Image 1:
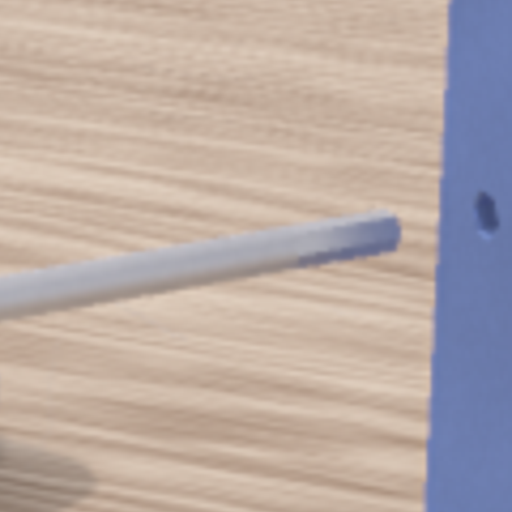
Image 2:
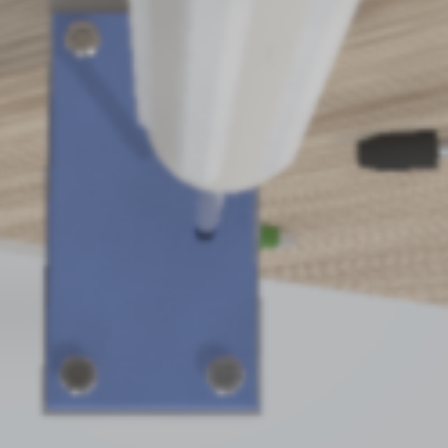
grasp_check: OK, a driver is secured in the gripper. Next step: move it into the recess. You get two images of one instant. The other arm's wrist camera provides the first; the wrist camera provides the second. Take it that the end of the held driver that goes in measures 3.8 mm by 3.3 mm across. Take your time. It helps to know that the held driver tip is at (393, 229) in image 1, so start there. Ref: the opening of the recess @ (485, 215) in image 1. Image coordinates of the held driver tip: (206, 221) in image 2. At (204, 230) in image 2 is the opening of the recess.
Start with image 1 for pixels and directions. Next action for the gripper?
It's lined up and straight, so slide it straight in.
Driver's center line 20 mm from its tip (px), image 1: (181, 267)
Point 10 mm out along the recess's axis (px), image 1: (383, 233)
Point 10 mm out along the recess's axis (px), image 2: (206, 220)
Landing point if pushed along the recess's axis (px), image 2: (205, 230)
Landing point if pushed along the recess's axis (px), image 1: (485, 214)
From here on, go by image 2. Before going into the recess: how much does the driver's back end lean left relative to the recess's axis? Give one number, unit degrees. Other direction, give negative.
-0.1
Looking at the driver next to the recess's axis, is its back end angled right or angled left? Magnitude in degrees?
0.1° right
